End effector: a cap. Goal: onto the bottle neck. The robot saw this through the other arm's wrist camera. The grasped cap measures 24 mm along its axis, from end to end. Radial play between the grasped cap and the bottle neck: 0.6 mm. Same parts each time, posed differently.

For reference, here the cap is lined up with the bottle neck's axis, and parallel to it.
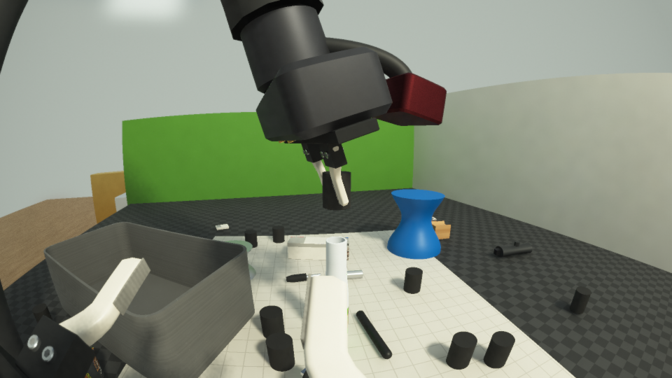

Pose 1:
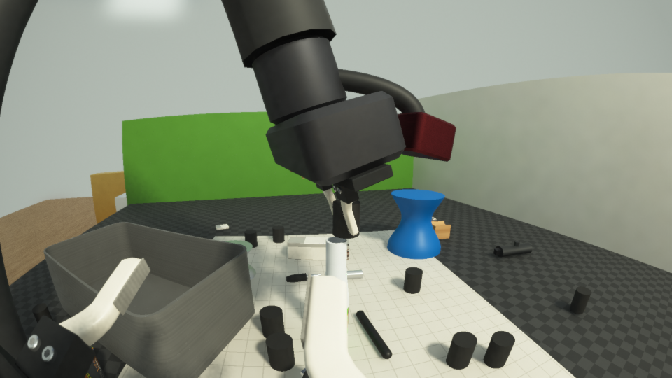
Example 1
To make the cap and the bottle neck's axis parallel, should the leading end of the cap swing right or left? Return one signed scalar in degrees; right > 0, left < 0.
1
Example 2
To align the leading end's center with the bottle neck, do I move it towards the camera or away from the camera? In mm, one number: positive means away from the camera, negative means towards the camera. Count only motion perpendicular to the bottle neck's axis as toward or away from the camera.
-3

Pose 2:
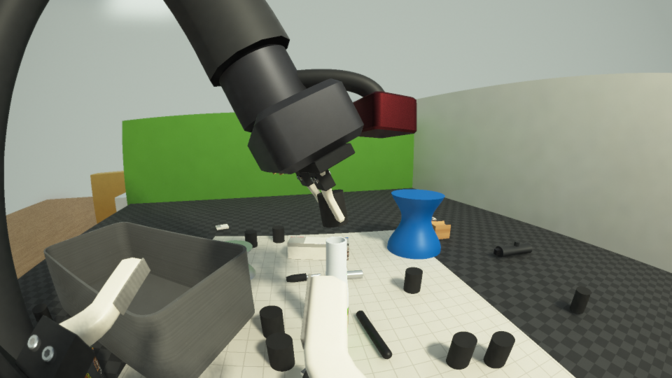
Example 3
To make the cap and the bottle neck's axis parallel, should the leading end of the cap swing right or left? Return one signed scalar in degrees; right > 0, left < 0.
-10
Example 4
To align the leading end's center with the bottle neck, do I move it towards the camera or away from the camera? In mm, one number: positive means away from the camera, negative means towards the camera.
-11

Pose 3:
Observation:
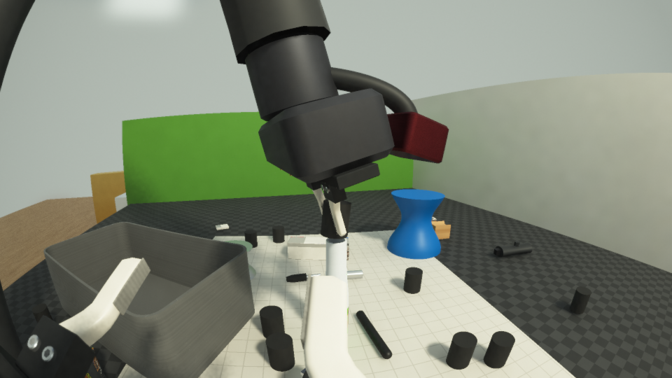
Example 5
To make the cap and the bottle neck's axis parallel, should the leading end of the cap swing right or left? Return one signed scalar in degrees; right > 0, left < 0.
6
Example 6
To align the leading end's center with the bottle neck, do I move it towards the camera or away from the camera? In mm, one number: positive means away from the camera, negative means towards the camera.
0

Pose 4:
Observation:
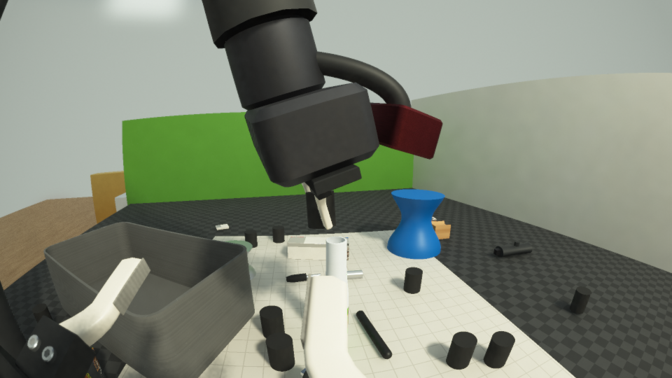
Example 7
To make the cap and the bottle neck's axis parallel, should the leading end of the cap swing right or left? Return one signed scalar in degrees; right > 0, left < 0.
-4
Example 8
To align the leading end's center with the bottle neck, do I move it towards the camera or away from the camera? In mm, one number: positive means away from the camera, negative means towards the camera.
4

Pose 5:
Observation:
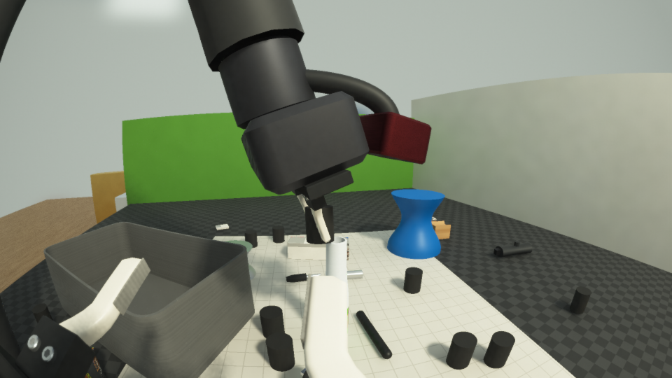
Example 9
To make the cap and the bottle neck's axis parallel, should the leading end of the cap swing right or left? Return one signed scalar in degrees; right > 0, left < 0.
-2
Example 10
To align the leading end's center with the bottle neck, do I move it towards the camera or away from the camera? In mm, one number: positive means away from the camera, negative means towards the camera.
5

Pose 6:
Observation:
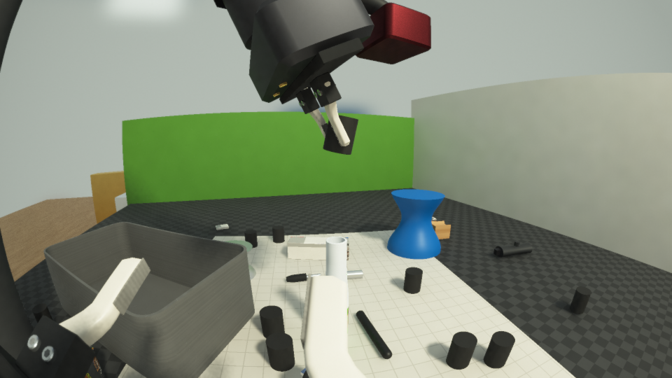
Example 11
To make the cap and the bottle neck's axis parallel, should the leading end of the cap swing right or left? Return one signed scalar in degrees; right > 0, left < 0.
11
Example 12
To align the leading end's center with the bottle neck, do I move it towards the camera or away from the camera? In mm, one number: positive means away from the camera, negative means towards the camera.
0
